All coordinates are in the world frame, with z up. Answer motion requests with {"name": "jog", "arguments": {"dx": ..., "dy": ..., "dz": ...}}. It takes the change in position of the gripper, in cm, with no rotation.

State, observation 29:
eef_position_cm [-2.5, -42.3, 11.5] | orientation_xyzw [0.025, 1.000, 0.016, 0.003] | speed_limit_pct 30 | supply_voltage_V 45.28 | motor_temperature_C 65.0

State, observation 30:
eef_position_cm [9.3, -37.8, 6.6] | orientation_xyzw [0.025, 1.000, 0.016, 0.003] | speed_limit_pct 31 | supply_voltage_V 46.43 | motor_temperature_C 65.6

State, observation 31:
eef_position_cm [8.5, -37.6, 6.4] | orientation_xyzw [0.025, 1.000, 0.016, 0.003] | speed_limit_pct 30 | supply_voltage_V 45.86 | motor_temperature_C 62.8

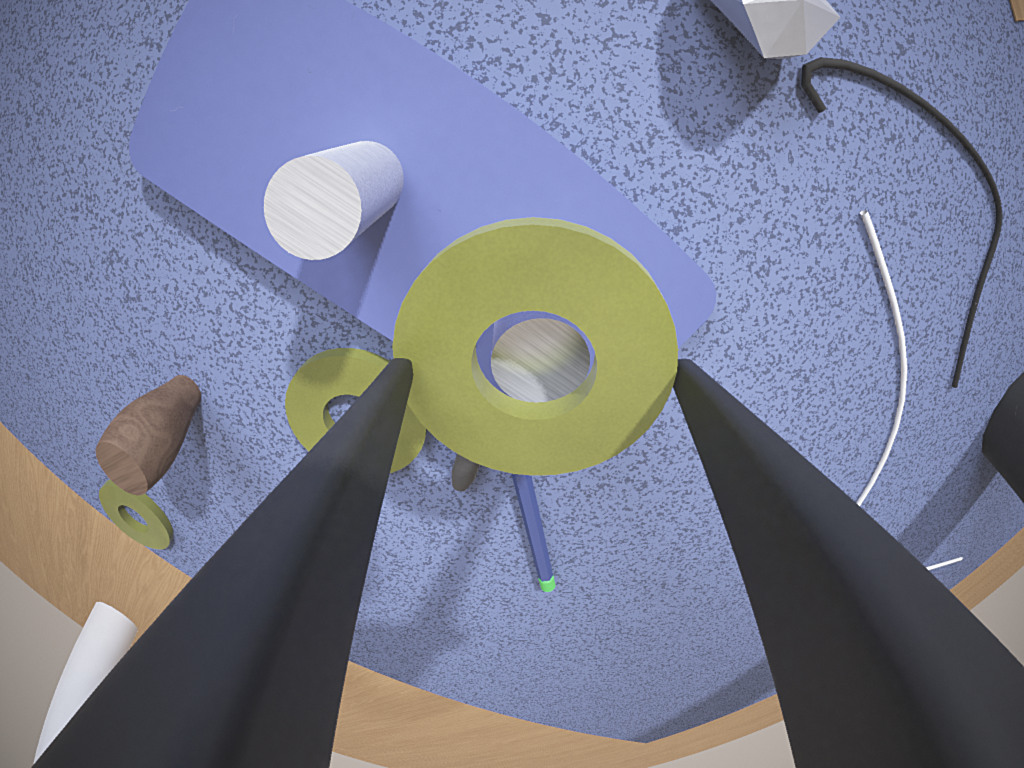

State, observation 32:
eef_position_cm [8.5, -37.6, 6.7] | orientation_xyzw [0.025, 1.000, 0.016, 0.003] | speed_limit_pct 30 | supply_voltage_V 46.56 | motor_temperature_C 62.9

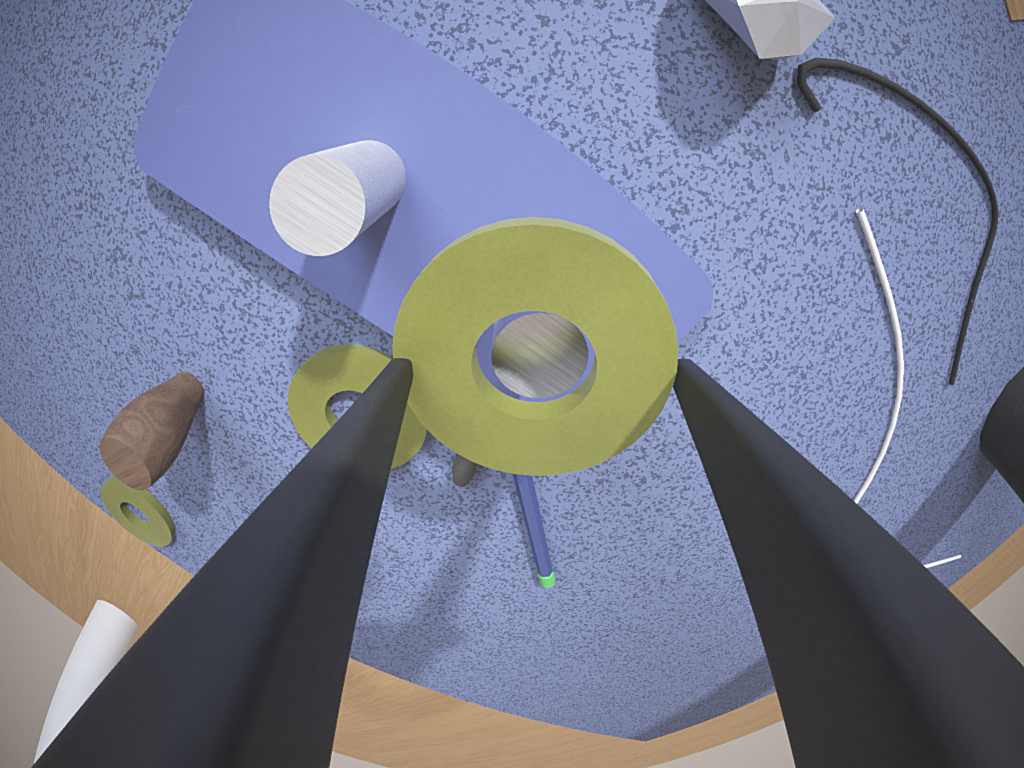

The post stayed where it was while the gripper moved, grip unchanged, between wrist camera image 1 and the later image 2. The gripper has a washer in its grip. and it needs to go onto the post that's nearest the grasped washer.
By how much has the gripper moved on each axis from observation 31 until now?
[0.0, 0.0, 0.3]
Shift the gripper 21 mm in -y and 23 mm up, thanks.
{"name": "jog", "arguments": {"dx": 0.0, "dy": -2.1, "dz": 2.3}}
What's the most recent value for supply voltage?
46.56 V
